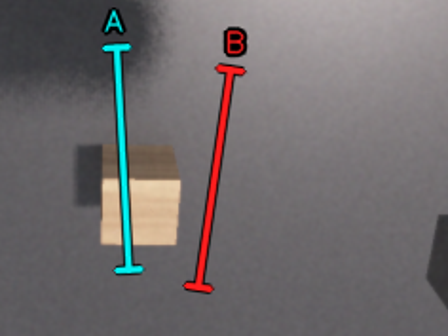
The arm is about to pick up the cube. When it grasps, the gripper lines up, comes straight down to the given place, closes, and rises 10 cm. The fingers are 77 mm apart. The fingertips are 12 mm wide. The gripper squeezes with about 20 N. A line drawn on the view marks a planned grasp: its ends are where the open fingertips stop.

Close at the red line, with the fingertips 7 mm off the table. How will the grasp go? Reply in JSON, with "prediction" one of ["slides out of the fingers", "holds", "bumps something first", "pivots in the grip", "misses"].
{"prediction": "misses"}
